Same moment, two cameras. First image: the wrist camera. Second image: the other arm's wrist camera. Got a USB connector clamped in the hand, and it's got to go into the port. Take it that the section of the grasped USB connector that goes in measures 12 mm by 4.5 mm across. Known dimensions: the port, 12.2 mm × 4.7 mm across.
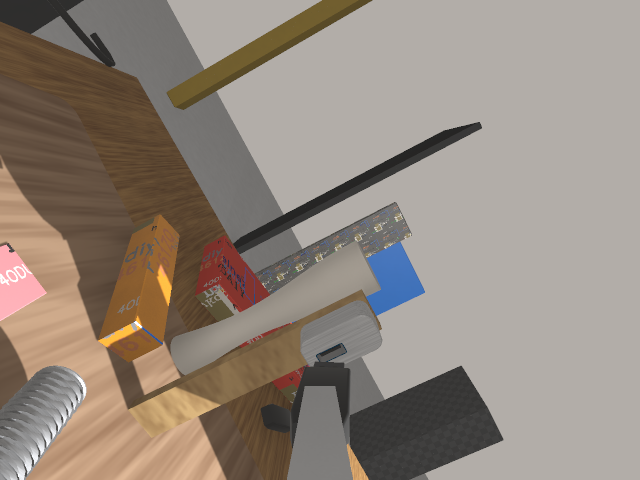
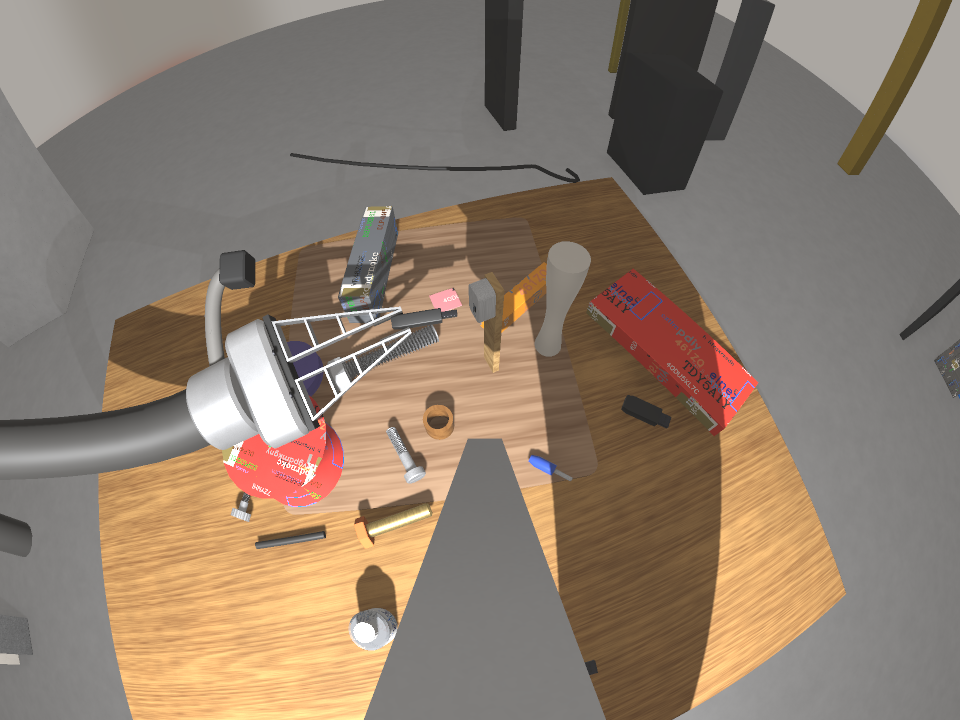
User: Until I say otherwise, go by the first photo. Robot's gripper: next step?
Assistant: Swing the USB connector's back end 5.6 deg right and 14.6 deg farther from the camera, pivoting on its leading end. Twist it 27.8 deg counterclockwise, as seen from its back end. Shift the USB connector 1.4 mm right and 3.0 mm farther from the camera. Then push it straight in.
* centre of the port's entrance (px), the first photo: (331, 353)
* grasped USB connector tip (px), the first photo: (329, 367)
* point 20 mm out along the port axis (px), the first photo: (334, 383)
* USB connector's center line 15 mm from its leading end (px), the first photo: (326, 383)
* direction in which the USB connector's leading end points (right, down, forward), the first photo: [0.09, -0.08, 0.99]
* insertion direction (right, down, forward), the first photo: [-0.03, -0.31, 0.95]
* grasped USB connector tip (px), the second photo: (456, 313)
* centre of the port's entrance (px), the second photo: (474, 309)
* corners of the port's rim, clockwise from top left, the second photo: (473, 303), (475, 307), (475, 316), (473, 312)
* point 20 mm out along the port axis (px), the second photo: (451, 319)
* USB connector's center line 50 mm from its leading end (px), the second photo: (393, 323)
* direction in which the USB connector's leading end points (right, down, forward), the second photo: [0.98, -0.16, 0.10]
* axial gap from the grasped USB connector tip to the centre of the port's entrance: 13.5 mm
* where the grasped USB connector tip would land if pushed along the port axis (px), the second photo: (472, 306)
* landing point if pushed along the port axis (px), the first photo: (327, 348)

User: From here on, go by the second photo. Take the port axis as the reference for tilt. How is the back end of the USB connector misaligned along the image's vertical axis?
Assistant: Tilted up

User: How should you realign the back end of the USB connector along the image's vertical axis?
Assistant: Tilt it down
